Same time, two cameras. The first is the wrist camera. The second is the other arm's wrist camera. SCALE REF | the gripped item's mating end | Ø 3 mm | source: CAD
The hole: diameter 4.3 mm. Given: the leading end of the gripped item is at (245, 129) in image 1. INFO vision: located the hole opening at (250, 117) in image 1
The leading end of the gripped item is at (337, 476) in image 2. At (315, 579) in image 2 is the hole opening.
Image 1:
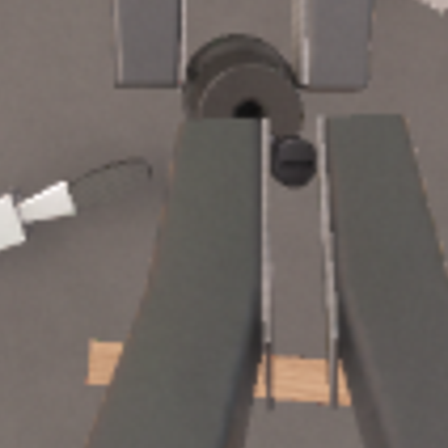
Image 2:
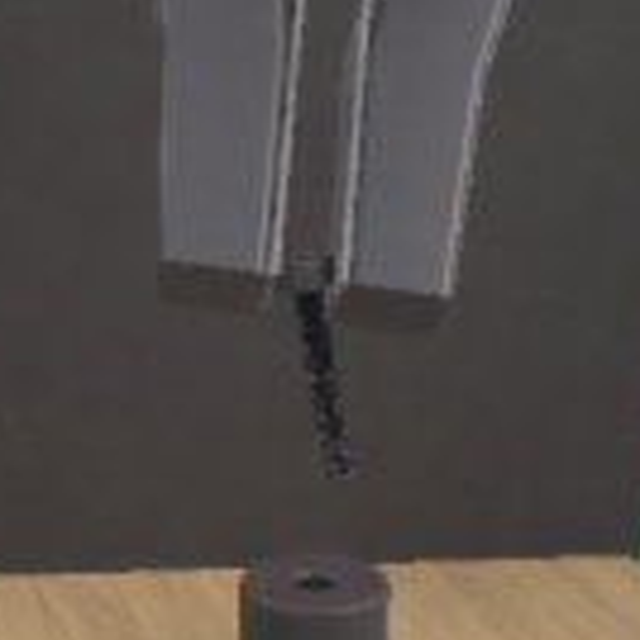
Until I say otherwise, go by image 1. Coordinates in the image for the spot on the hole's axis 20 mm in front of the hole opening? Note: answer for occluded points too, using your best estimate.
(266, 148)

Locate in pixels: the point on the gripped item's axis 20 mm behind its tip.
(291, 160)

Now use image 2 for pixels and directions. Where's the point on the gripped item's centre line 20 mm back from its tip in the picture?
(306, 277)

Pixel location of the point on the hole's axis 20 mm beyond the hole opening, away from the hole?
(320, 388)

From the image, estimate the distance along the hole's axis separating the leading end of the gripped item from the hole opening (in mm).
11.2 mm

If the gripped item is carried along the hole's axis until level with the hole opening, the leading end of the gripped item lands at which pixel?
(333, 582)

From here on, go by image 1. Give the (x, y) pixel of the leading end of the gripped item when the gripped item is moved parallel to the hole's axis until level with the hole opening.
(238, 113)

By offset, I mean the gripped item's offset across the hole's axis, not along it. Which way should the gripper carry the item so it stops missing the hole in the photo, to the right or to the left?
It should carry it to the right.

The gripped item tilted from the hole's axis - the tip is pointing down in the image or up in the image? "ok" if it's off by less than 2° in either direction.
ok

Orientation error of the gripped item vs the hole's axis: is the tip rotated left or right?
Left

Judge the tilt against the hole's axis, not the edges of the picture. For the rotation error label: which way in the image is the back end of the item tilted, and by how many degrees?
Right, 10°
